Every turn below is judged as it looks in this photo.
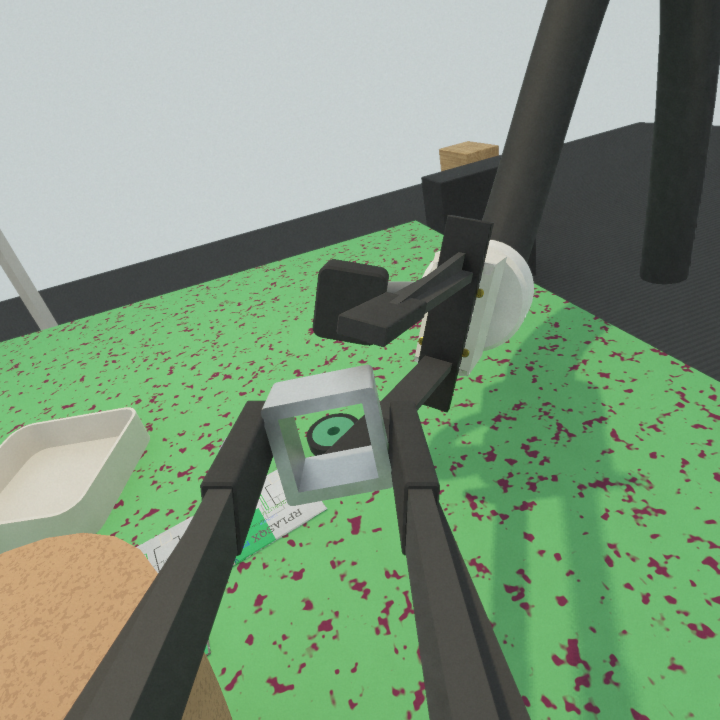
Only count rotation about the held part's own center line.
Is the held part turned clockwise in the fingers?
No
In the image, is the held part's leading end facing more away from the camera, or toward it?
Away
